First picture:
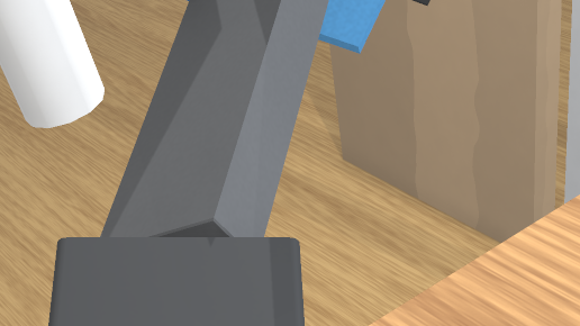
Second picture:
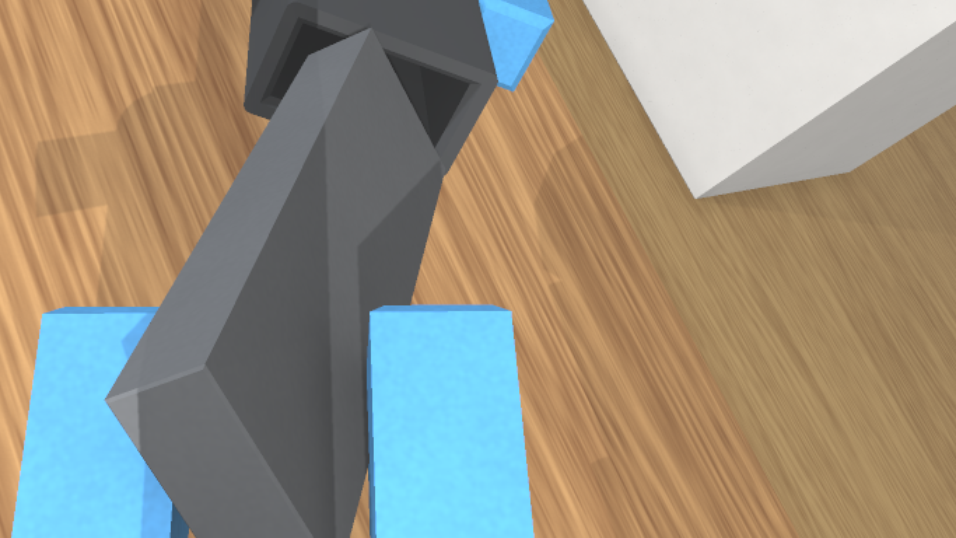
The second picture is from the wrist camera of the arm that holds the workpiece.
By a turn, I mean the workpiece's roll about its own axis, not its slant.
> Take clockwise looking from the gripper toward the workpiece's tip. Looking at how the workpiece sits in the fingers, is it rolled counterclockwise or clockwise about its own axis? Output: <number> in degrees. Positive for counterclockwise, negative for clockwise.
28
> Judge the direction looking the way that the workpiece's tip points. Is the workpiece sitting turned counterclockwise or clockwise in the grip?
counterclockwise
